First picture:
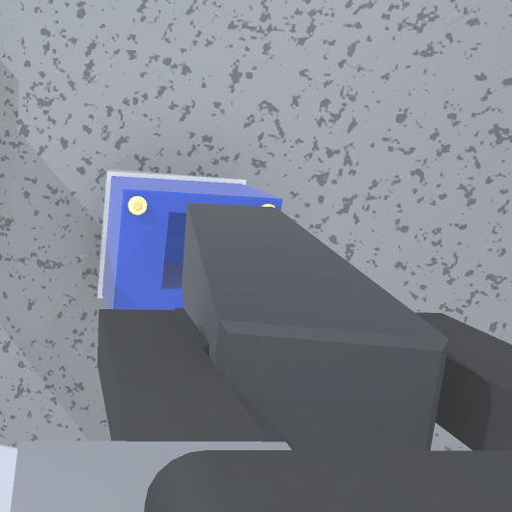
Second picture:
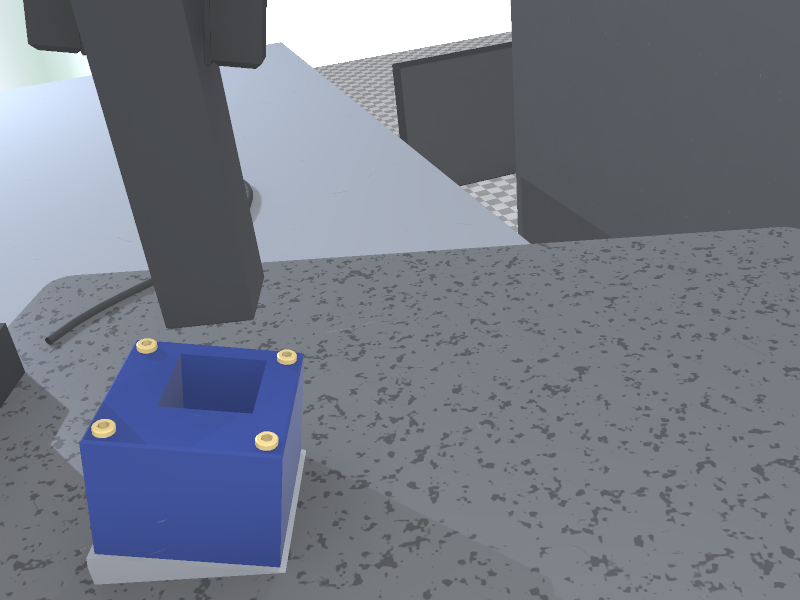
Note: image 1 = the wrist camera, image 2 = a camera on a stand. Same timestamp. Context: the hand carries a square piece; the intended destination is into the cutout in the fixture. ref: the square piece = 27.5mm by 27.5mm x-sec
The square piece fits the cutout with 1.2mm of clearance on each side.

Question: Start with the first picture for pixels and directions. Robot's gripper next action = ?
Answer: Tilt the square piece's rear end 11° to the right, pivoting on its tip. Turn it 2° clockwise, as seen from its rear end. Move the square piece 8.8 mm toward the bottom of the picture. Then slide it straight in.
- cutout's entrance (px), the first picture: (204, 253)
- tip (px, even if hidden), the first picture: (227, 246)
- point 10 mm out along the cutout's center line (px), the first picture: (211, 260)
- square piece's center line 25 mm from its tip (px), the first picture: (237, 265)
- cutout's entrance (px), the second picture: (214, 382)
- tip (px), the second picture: (218, 304)
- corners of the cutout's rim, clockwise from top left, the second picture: (180, 353), (267, 360), (252, 413), (157, 406)
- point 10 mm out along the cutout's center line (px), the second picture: (214, 357)
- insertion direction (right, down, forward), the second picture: [-0.09, 0.87, 0.49]
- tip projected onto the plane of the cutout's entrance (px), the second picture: (219, 367)
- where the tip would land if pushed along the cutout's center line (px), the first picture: (206, 230)
